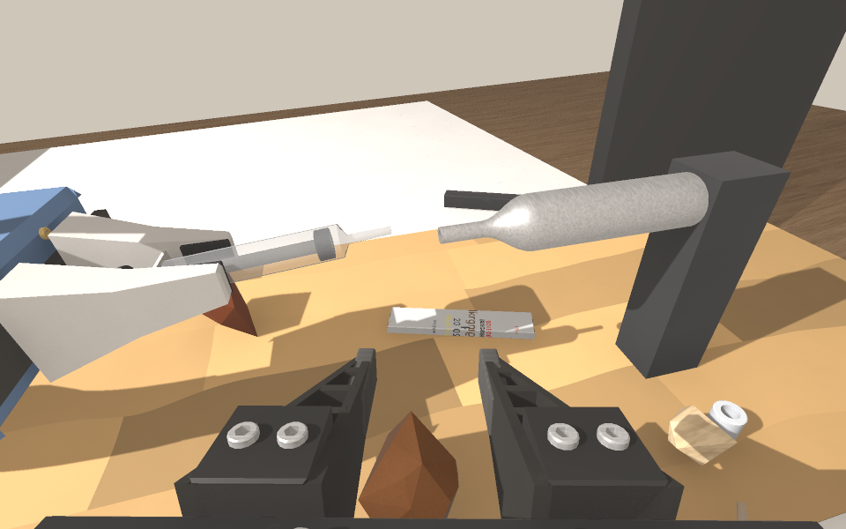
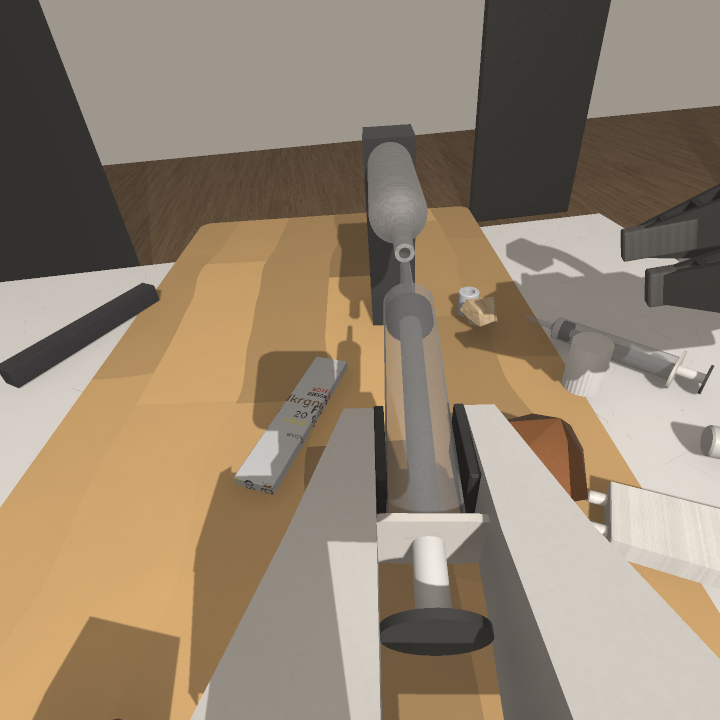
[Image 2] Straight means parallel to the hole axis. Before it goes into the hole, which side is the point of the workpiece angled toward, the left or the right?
It's angled toward the right.
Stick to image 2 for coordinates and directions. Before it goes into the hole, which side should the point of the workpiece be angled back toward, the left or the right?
It should be angled back toward the left.
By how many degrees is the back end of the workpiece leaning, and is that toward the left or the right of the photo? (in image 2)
3°, toward the left.
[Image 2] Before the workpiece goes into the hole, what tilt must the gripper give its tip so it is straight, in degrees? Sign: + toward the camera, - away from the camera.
-5°
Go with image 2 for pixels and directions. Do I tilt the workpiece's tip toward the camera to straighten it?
No.
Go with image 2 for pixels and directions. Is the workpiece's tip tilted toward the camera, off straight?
Yes.
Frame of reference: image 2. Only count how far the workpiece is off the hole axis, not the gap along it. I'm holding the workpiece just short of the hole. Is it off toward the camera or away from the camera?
It's off toward the camera.
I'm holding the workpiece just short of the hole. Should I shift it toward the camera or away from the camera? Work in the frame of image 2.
I should shift it away from the camera.
